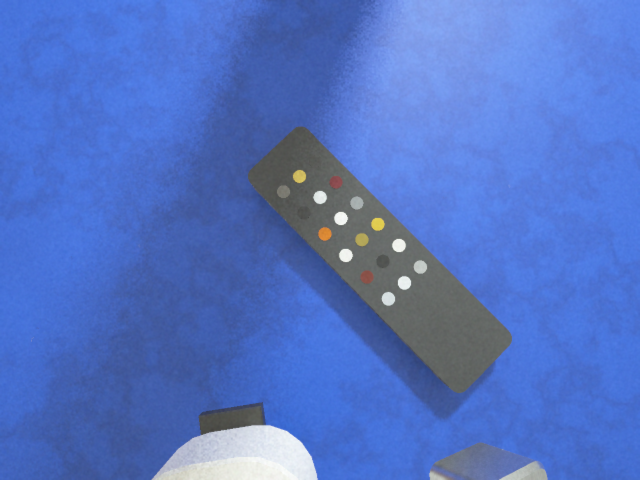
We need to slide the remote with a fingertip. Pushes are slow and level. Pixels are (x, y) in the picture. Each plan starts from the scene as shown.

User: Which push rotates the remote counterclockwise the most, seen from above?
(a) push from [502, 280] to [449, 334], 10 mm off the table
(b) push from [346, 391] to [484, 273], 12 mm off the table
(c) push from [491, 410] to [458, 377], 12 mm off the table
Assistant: (b)

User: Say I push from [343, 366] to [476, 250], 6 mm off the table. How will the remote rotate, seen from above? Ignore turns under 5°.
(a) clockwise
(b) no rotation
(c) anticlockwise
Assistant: c

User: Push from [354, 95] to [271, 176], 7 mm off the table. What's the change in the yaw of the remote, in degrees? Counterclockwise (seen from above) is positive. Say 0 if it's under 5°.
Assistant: 24

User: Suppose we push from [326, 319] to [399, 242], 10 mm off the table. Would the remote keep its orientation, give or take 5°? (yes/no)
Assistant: no

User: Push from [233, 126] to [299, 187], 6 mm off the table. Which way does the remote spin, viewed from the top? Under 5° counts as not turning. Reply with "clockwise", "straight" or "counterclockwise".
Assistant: straight

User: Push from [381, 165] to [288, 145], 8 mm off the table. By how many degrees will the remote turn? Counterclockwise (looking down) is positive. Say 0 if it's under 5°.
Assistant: 13

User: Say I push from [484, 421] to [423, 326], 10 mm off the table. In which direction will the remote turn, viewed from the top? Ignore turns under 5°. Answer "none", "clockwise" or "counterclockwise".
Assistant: none

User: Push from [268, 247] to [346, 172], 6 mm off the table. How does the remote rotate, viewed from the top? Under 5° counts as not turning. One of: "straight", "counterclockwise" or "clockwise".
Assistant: clockwise

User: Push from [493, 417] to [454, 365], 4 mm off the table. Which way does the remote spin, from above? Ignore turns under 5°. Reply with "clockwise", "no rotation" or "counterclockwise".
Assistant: no rotation

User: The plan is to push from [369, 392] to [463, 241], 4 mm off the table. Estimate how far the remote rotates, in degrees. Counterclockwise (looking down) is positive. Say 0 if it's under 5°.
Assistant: 47

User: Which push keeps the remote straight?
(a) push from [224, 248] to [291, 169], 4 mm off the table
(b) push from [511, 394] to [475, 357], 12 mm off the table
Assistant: (b)
